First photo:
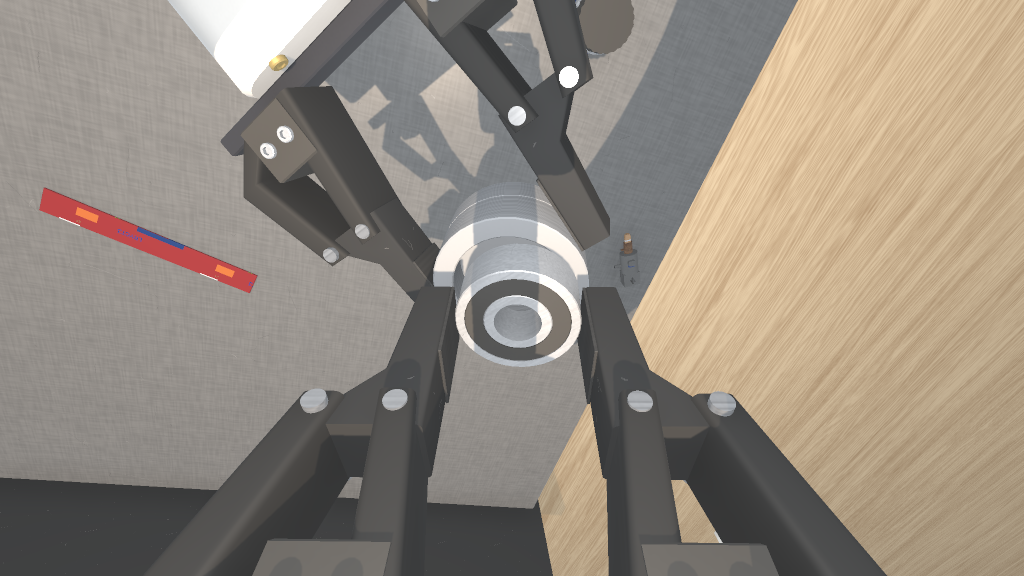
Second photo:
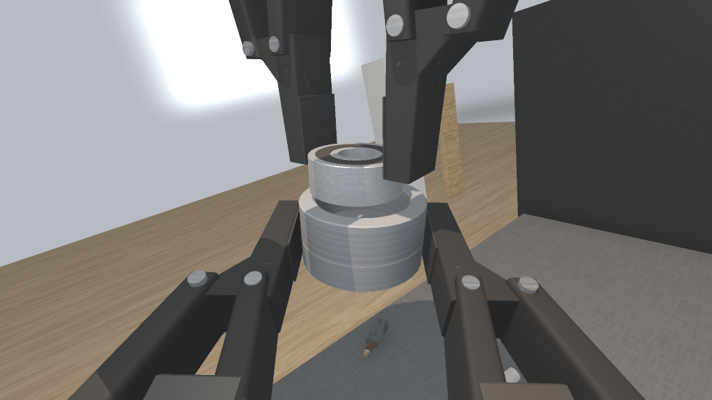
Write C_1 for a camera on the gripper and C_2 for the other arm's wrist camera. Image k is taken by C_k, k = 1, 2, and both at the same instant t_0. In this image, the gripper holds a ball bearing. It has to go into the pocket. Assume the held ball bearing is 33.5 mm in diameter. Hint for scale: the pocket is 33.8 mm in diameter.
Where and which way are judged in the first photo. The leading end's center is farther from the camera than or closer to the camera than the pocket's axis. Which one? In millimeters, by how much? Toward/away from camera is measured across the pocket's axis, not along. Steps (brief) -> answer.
The first photo: leading end at (520, 294), pocket at (510, 287)
The second photo: leading end at (356, 187), pocket at (362, 196)
Let g be the gap along the axis, d the offset away from the first photo's camera, and s the offset to the right in the first photo
s ≈ 3.1 mm
In the first photo it looks 1.4 mm out along the axis: 0.59 g + 0.8 d - 0.02 s = 1.4
In the second photo it looks 3.3 mm out along the axis: 0.92 g + 0.29 d + 0.25 s = 3.3
Solving: g = 2.8 mm, d = -0.3 mm
So: 0.3 mm closer
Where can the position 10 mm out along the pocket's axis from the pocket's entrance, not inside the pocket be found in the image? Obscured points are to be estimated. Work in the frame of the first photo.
(507, 309)
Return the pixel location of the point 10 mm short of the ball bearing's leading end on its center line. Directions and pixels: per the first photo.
(518, 316)
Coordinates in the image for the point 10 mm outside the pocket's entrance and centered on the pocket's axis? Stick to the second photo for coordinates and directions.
(363, 170)
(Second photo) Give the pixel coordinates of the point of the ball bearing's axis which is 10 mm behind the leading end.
(356, 160)
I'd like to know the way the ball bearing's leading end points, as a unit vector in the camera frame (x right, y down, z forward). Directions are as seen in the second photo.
[-0.01, 0.92, 0.39]
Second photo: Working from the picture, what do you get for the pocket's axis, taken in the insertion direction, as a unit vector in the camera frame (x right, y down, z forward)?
[-0.01, 0.92, 0.39]
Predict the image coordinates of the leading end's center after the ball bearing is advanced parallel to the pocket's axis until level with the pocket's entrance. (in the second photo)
(356, 194)
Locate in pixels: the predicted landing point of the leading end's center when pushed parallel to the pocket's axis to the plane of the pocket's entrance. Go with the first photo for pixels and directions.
(520, 288)
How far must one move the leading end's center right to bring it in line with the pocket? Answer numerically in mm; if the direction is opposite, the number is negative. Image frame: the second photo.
2.5
